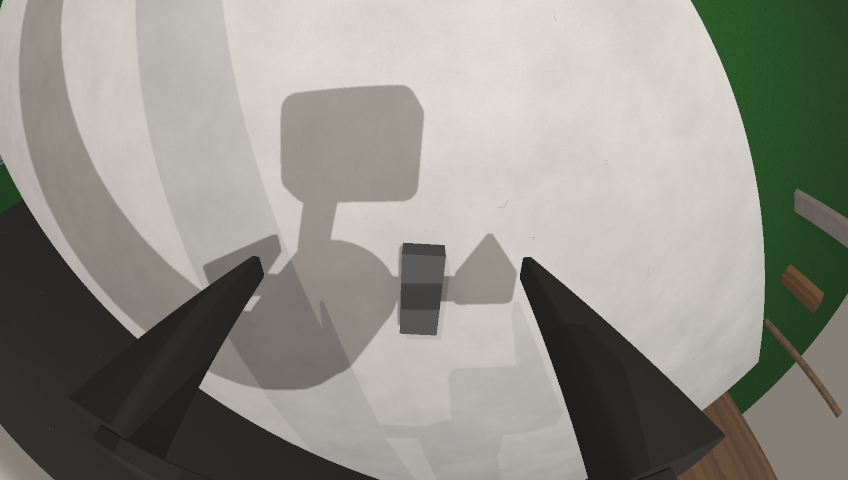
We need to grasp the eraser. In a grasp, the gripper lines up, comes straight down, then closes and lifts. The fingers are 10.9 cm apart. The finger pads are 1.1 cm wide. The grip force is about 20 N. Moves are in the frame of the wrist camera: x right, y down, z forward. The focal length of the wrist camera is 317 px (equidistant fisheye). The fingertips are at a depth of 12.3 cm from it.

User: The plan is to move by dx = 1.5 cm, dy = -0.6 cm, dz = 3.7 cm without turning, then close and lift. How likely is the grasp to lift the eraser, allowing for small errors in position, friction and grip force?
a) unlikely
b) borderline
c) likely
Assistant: c

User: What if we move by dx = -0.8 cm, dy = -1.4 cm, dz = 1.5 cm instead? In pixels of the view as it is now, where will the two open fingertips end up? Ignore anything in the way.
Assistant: (261, 234) and (493, 233)
